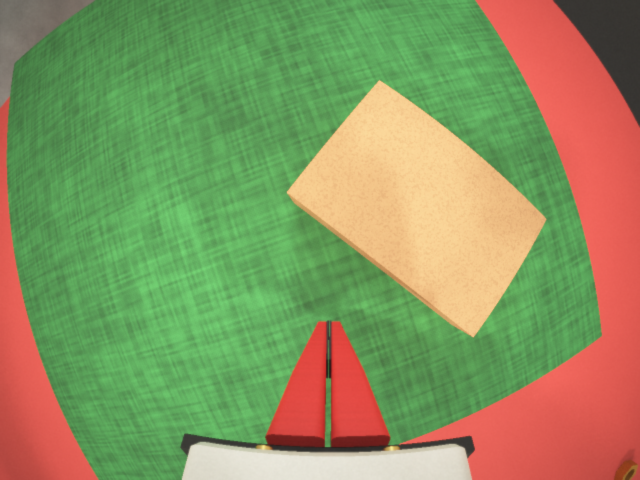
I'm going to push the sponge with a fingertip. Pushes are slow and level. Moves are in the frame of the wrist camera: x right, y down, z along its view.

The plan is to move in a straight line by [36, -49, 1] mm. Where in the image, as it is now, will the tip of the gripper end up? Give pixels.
[415, 213]

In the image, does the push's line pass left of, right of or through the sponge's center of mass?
Through it

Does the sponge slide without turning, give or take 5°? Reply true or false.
true
